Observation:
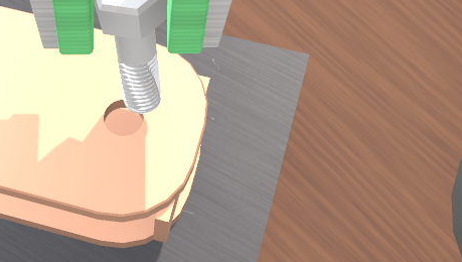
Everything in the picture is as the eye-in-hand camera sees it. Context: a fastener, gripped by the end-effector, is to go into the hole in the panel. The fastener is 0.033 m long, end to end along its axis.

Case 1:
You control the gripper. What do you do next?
Tilt the fastener's rear end 5 deg to the right and 11 deg toward the viewer, pivoting on its leading end. Shift the fastener 4.0 mm to the left and 1.1 mm toward the viewer. Then push it straight in.
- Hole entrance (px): x=123, y=117
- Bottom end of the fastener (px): x=142, y=99
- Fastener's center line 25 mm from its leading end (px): x=132, y=15
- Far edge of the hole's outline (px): x=123, y=99
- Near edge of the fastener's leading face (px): x=142, y=114
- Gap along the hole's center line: 6.5 mm
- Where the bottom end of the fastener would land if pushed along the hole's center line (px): x=142, y=113
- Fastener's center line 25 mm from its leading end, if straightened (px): x=144, y=37
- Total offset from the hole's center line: 4.1 mm
